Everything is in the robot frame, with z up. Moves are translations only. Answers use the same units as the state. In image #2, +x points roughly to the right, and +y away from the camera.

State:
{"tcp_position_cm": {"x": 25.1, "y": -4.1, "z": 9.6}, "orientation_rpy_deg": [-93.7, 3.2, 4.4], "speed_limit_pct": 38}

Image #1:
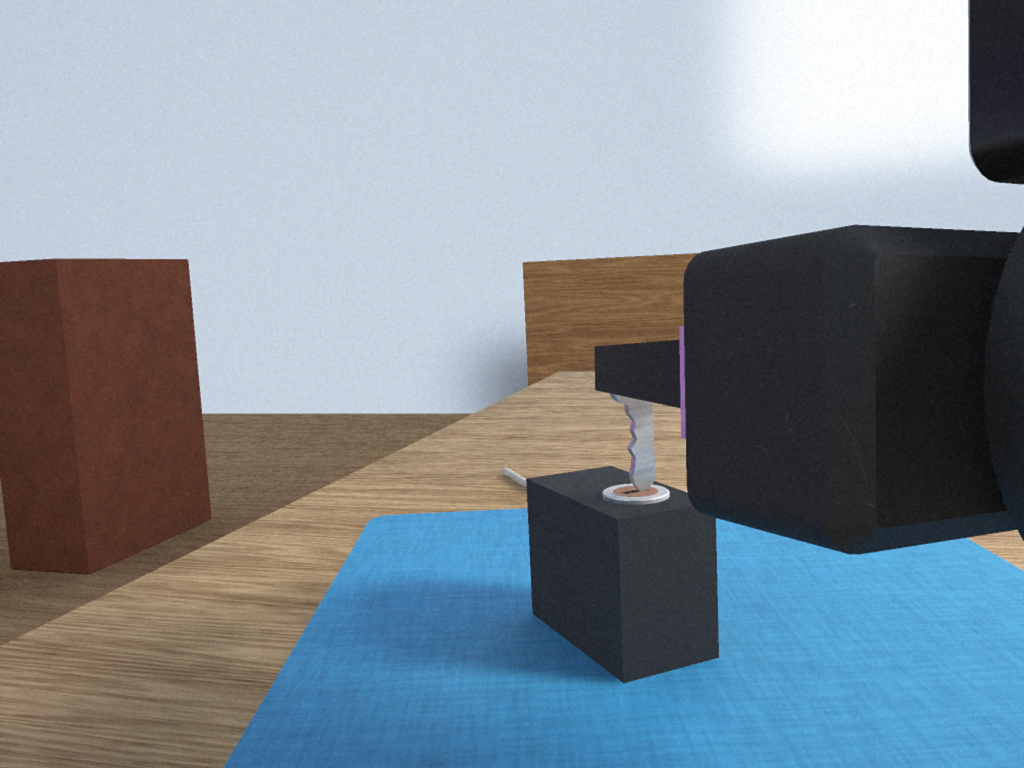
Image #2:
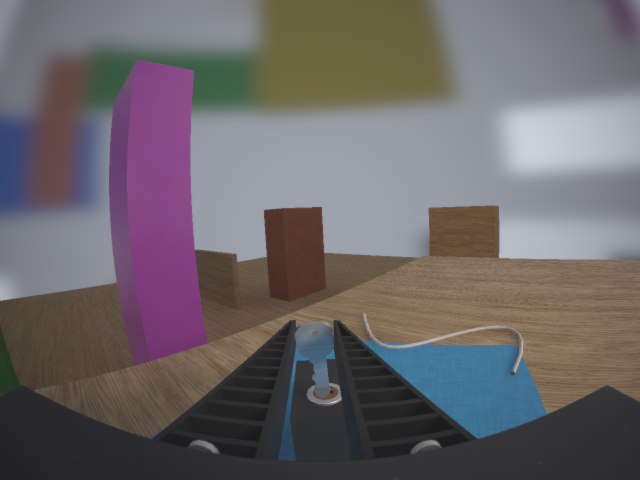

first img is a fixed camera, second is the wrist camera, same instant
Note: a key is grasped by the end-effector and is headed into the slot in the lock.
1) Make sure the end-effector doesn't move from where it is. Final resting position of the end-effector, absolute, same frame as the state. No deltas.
{"x": 25.1, "y": -4.1, "z": 9.6}

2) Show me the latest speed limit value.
38%
